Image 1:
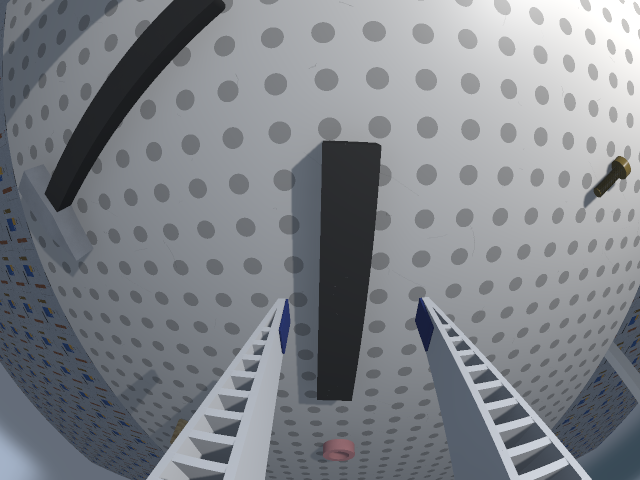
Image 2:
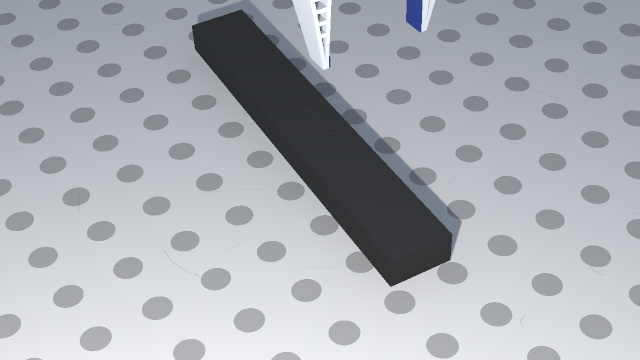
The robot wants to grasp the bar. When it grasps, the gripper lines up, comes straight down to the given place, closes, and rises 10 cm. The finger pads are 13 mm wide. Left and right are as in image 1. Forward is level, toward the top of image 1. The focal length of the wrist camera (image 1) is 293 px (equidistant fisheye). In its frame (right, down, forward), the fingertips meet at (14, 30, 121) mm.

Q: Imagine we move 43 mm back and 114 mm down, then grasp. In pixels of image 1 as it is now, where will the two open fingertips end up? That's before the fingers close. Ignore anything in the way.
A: (309, 267) and (374, 267)

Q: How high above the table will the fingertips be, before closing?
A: 6 mm

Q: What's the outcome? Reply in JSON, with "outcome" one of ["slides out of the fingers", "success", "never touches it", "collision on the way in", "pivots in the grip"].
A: {"outcome": "success"}
